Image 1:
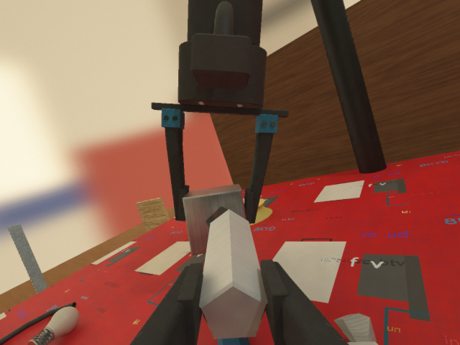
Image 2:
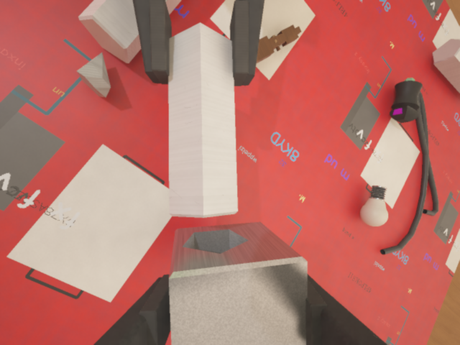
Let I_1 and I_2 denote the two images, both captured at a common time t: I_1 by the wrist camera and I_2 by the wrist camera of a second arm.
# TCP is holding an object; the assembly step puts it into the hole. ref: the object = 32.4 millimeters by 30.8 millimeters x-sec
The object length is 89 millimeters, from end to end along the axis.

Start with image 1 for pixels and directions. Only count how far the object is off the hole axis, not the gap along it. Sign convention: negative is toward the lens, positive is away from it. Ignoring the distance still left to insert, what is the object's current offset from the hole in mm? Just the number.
-1.4
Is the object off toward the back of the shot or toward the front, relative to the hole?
Toward the front
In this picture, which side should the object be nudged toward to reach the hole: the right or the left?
It should be nudged toward the left.
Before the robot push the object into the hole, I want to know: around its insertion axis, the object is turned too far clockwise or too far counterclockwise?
Too far clockwise
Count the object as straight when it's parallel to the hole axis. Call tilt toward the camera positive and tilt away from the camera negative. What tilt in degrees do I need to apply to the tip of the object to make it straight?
-9°
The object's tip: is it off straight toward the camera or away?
Toward, by 9°.
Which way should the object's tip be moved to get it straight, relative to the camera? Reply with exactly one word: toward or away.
away
